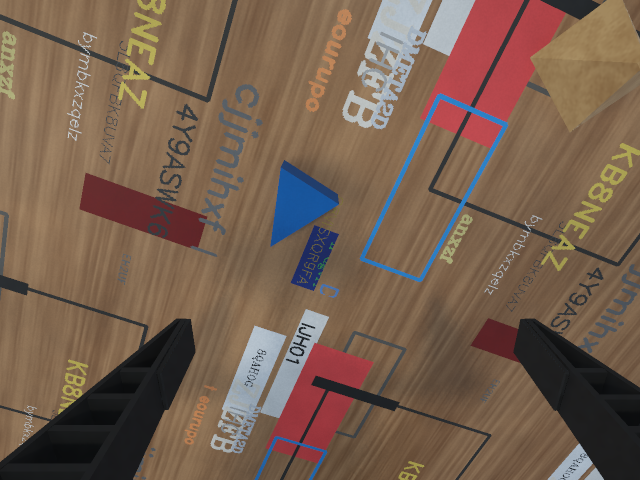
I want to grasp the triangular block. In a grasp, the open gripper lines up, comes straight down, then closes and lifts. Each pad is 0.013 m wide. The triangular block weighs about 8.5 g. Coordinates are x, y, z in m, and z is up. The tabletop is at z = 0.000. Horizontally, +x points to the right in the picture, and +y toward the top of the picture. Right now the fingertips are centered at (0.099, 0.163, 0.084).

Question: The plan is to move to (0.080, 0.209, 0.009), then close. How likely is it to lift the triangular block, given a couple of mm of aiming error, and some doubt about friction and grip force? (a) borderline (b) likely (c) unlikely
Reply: a
